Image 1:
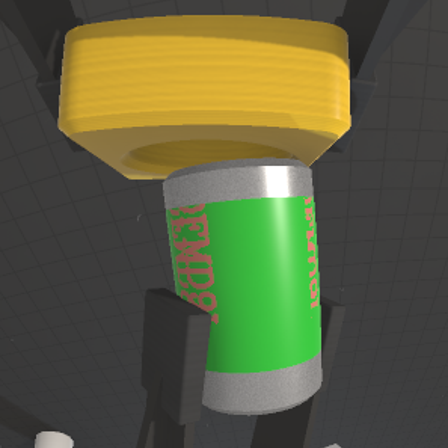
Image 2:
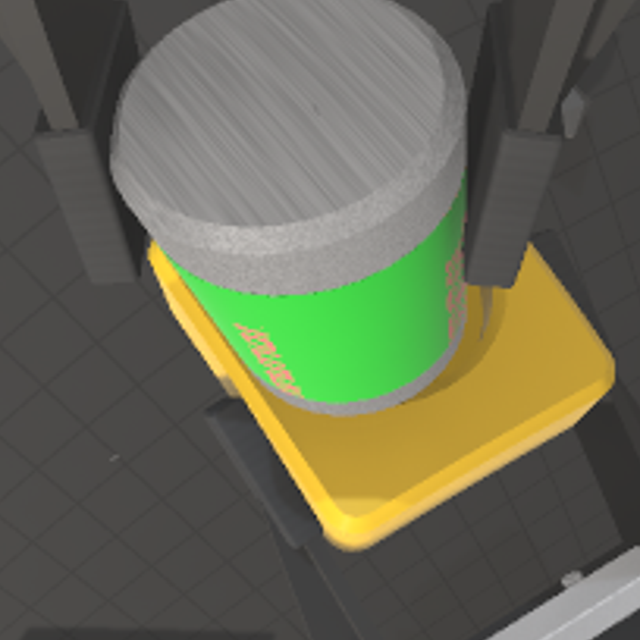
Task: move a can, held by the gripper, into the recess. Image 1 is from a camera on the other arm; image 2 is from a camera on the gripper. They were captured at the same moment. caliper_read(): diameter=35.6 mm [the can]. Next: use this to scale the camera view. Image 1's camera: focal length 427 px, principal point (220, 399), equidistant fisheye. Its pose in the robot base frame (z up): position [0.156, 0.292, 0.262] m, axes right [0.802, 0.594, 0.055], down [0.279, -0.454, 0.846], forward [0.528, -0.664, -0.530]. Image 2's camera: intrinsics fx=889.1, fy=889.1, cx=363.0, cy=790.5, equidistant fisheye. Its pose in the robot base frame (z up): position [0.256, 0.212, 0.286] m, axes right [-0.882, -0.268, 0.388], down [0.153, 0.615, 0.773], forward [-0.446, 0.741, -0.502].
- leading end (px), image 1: (235, 167)
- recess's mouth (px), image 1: (210, 161)
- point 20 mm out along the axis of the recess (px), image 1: (208, 237)
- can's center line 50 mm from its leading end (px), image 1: (253, 361)
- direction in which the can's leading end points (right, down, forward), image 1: [-0.10, -0.90, -0.41]
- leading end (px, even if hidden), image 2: (350, 313)
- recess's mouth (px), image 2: (367, 278)
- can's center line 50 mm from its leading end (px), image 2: (291, 136)
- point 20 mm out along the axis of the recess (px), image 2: (373, 220)
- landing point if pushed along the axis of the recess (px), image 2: (349, 318)
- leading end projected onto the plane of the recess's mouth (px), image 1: (236, 158)
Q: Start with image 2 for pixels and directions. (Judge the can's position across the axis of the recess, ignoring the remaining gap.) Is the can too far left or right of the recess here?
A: left
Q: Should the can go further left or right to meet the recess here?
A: right
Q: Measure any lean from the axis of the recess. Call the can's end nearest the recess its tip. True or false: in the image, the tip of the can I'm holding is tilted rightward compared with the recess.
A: True
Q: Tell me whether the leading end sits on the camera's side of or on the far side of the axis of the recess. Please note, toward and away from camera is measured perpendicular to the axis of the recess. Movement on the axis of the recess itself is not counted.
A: camera's side
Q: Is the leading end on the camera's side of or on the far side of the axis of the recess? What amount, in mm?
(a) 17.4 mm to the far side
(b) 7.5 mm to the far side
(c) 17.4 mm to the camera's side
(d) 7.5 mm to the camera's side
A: d
